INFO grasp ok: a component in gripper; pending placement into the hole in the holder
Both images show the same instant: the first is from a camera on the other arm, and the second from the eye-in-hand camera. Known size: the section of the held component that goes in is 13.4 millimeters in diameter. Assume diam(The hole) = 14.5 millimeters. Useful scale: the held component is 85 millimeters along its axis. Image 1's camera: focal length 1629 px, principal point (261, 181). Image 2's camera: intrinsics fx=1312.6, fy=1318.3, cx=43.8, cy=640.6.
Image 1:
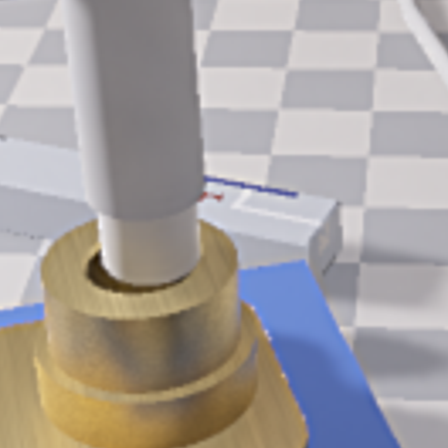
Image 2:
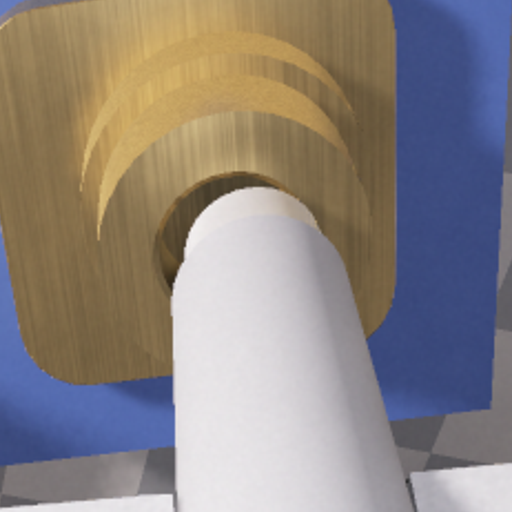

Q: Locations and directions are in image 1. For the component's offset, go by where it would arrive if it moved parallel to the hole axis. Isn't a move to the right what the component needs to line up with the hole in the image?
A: No
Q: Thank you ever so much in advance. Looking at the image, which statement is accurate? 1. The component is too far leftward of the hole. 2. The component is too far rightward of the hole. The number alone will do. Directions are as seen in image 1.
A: 2
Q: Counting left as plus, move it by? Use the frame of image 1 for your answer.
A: 1.9 mm
